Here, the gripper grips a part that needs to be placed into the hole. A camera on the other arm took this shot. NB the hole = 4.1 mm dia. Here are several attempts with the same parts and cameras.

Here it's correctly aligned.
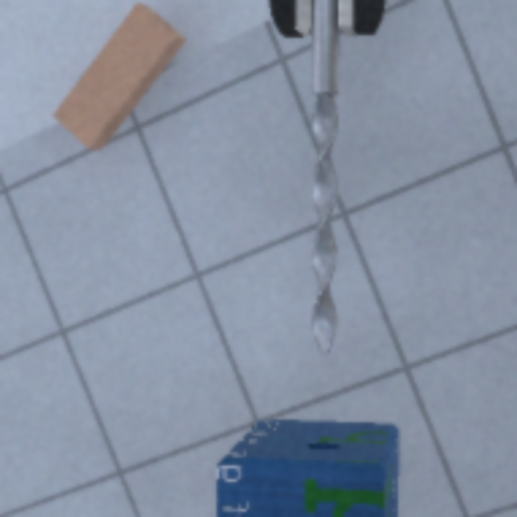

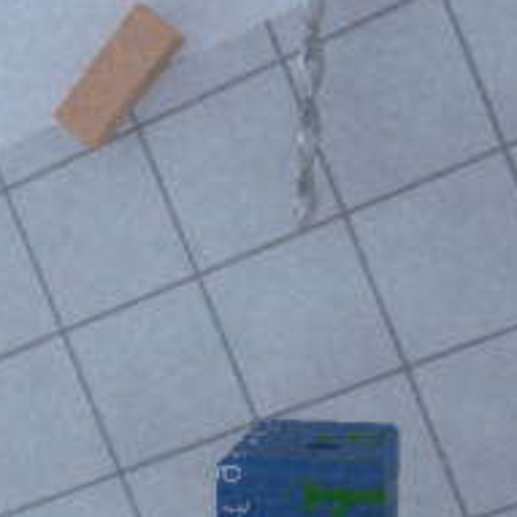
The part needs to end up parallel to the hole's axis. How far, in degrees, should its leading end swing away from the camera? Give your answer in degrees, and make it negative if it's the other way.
0

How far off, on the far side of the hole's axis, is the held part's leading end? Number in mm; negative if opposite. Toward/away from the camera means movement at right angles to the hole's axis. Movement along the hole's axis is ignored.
3.3

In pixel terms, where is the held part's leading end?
[303, 228]

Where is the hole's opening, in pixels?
[323, 446]

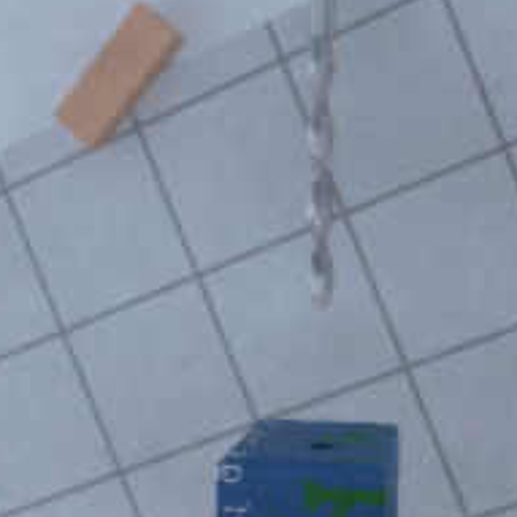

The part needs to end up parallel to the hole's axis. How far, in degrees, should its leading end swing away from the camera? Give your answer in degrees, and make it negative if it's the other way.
0

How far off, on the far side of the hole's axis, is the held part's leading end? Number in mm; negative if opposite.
-5.2

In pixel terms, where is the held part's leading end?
[320, 307]

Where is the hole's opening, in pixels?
[323, 446]

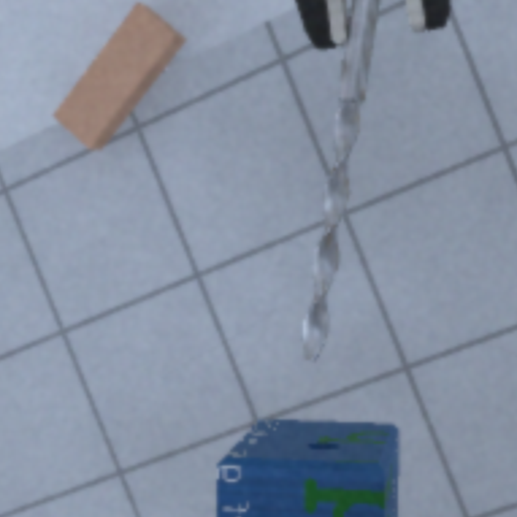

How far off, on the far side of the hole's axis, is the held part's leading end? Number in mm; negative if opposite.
-2.2

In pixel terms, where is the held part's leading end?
[310, 359]

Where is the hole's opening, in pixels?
[323, 446]

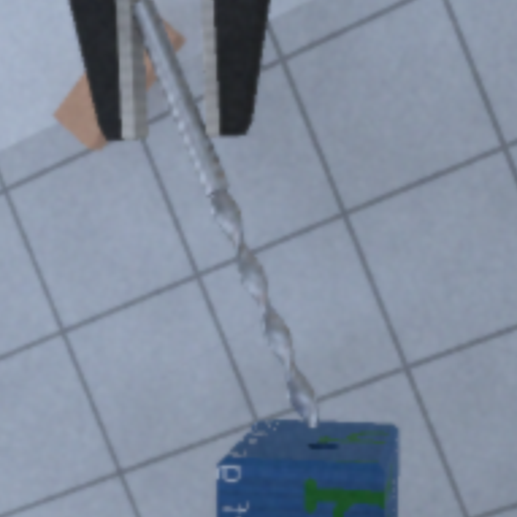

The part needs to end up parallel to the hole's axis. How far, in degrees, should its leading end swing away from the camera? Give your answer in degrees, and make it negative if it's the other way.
4

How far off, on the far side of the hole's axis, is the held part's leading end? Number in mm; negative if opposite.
-1.2

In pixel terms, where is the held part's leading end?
[314, 425]

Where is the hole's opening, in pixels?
[323, 446]

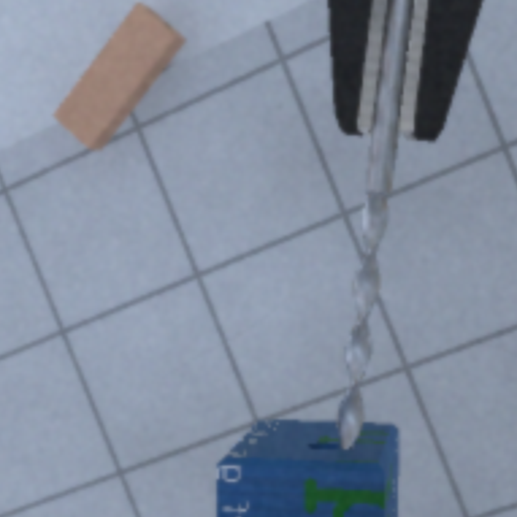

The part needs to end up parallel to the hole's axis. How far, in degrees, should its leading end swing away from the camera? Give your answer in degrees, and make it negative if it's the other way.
5

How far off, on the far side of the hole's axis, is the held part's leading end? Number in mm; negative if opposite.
-2.0

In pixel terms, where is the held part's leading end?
[346, 447]

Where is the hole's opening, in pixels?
[323, 446]

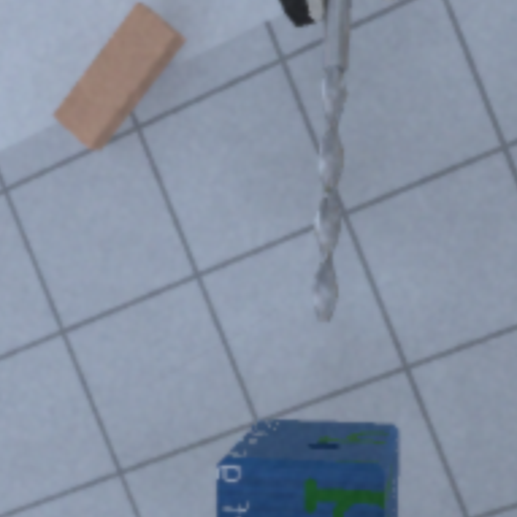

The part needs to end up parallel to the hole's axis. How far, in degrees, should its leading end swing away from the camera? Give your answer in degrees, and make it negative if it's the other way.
8

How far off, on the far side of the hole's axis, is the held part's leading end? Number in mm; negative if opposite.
0.0

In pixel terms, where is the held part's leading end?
[323, 322]

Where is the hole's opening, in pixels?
[323, 446]

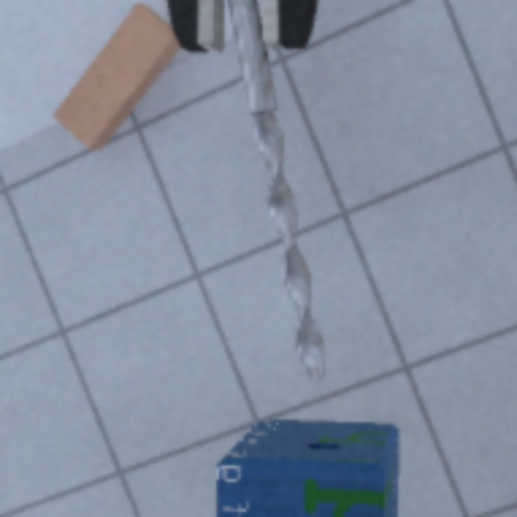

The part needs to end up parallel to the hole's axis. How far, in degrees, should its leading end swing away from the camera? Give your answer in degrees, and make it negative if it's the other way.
-2

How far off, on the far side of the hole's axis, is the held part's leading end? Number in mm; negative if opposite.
-9.0

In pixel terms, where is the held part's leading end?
[316, 378]

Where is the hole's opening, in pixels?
[323, 446]
